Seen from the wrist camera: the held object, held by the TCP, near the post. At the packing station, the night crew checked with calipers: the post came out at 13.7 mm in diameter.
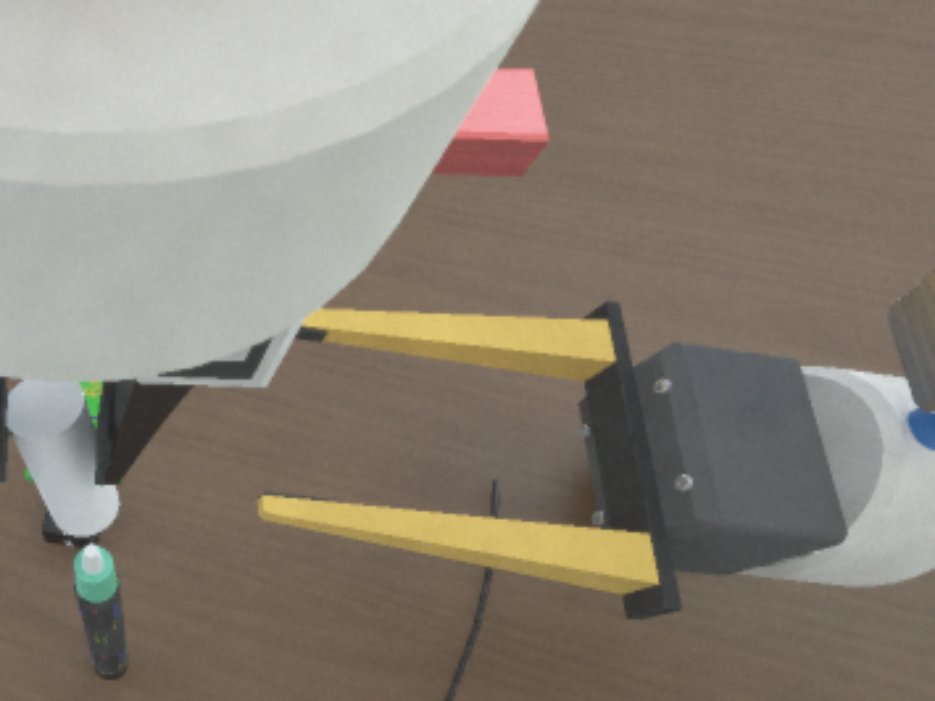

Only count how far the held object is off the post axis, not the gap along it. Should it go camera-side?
Yes.
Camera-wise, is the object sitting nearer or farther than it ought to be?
farther
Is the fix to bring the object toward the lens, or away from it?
Toward the lens, 3 mm.
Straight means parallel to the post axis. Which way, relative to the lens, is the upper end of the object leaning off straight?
Away from the lens
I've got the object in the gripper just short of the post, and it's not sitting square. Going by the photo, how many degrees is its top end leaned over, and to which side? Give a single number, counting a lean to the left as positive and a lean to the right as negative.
7°
